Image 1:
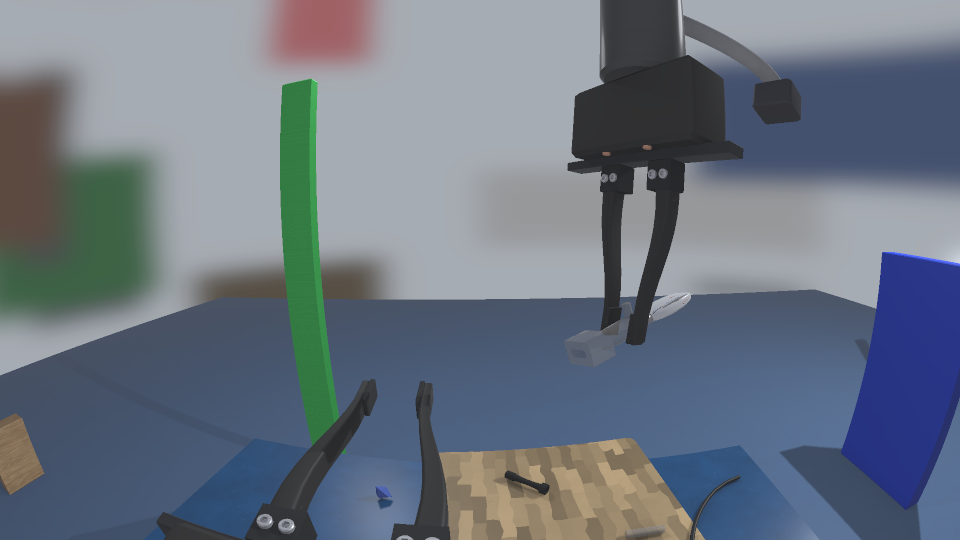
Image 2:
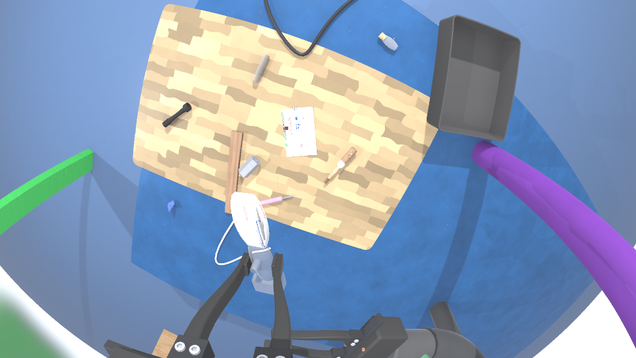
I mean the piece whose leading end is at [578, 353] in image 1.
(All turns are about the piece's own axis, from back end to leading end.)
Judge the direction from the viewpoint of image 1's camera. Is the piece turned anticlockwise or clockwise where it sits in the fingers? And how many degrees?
13° anticlockwise
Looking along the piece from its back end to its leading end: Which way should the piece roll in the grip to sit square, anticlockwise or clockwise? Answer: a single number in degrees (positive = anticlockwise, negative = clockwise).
+13
